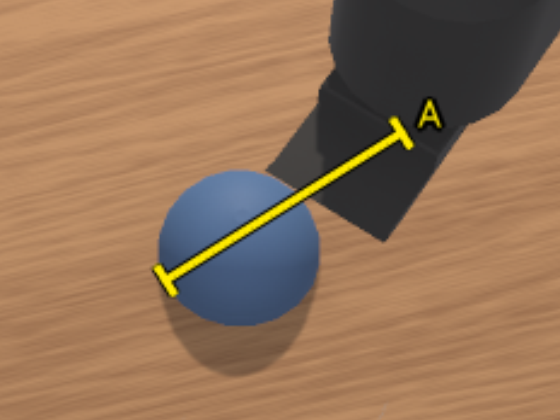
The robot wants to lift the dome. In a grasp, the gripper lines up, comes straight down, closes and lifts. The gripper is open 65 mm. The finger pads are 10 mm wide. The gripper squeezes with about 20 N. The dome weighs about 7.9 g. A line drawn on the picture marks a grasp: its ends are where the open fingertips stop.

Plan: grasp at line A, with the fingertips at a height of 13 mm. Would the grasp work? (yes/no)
no
